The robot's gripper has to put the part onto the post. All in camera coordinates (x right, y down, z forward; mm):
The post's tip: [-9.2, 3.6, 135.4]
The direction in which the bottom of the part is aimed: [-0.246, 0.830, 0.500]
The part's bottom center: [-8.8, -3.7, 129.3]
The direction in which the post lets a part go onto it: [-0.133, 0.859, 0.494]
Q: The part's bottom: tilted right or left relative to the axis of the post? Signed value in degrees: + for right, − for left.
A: -7
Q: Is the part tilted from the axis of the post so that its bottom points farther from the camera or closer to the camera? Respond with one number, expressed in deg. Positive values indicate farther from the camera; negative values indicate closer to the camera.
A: +1
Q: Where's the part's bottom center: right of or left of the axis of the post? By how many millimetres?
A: 0.8 mm left
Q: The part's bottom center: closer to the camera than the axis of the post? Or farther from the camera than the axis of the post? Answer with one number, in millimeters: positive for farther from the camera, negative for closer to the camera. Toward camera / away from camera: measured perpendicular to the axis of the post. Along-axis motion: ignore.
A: -1.7
